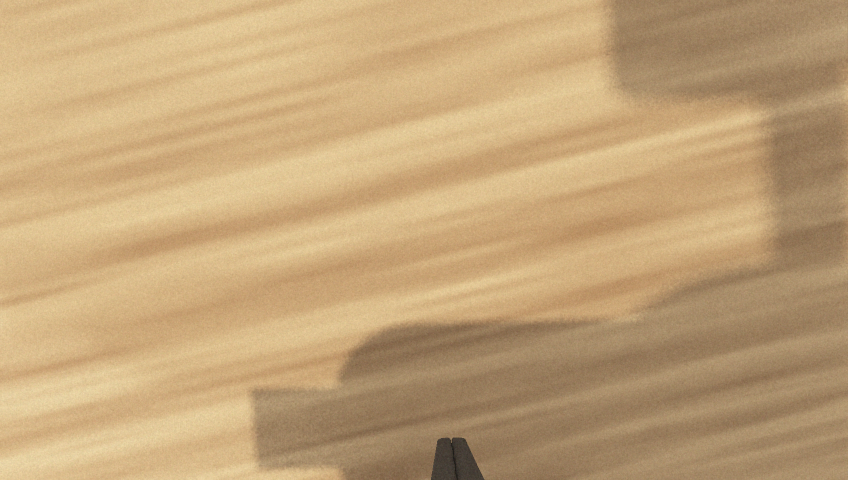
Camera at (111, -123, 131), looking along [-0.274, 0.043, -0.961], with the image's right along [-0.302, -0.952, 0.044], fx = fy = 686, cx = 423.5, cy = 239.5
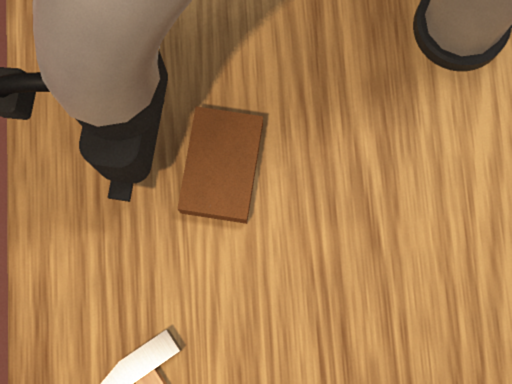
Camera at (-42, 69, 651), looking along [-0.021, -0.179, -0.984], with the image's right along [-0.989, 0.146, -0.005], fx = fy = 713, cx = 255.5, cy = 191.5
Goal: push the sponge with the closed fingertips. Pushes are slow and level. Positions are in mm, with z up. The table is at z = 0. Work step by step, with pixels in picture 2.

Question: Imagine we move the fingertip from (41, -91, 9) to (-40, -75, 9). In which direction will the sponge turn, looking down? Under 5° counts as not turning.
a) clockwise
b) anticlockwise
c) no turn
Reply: Center of mass: (221, 165)
Path: (145, 161) to (234, 166)
Looking along the push, its line passes 1 mm left of the center of mass.
That leaves almost no lever to turn it.
Answer: c
